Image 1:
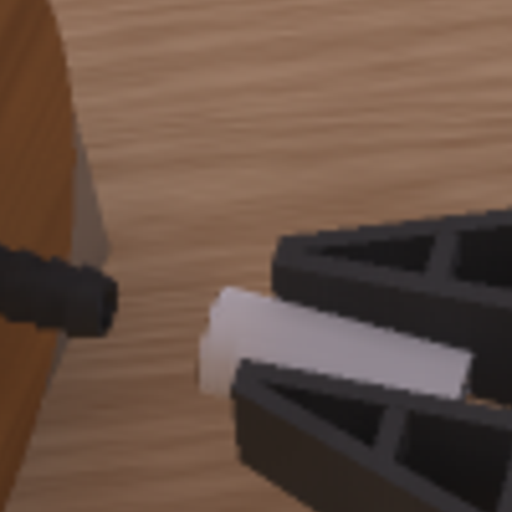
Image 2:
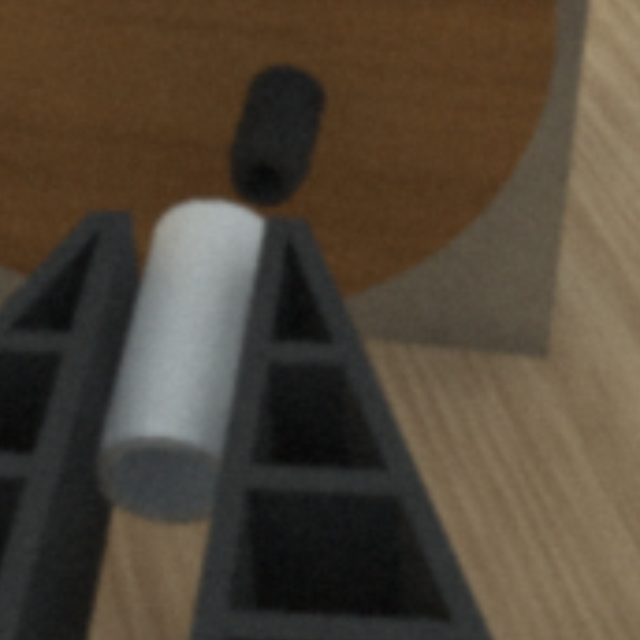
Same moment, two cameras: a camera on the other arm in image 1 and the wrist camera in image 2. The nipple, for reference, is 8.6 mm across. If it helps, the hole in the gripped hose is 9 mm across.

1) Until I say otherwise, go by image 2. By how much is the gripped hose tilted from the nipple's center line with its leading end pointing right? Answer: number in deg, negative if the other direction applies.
-3

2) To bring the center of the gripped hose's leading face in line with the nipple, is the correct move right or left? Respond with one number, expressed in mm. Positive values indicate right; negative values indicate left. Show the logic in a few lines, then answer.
Leading end at x=216, y=244, nipple at x=263, y=181
Gap along the axis ≈ 13.9 mm
Pushed straight on, it lands at x=242, y=158
Its miss has a component of 26.1 px left
Scale that way ≈ 9.84 px/mm
Offset = 26.1 / 9.84 = 2.7 mm
So: +2.7

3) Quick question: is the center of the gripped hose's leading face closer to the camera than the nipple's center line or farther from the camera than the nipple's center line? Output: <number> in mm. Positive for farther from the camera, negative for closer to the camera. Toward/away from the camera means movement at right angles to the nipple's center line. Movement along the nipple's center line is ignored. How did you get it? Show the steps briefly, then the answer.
Image 2: leading end at x=216, y=244, nipple at x=263, y=181
Image 1: leading end at x=212, y=338, nipple at x=107, y=308
Let g be the gap along the axis, d the offset away from image 2's camera, and s the offset to the right in image 2
s ≈ -2.7 mm
In image 2 it looks 7.0 mm out along the axis: 0.63 g + 0.78 d + 0.01 s = 7.0
In image 1 it looks 12.0 mm out along the axis: 0.95 g + 0.23 d + 0.23 s = 12.0
Solving: g = 13.8 mm, d = -2.1 mm
So: -2.1

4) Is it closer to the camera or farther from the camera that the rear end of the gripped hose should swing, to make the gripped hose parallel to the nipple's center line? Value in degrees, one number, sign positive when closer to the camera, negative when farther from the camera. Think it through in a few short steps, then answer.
Leading end at x=216, y=244
20 mm back along its center line: x=181, y=403
If it were straight, that would be at x=173, y=388
The difference has a component of 12.5 px farther from the camera
At about 8.01 px/mm, that's 12.5 / 8.01 = 1.6 mm
Its rear end leans asin(1.6 / 20) = 5° that way, so its leading end points closer to the camera
So: +5

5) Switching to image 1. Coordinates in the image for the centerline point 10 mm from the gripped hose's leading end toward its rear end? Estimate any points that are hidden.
x=298, y=362

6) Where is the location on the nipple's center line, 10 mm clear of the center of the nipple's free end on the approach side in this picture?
x=189, y=329

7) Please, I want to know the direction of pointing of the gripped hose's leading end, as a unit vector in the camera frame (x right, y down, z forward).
[-0.96, -0.27, 0.05]

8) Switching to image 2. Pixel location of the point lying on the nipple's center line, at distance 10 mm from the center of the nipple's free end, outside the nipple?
x=245, y=243

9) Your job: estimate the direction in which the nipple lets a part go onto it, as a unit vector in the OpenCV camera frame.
[0.13, -0.60, 0.79]

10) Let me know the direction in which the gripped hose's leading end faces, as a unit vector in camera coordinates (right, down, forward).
[0.09, -0.67, 0.73]

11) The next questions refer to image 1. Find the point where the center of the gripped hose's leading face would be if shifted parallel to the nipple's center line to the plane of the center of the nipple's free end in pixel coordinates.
x=97, y=308
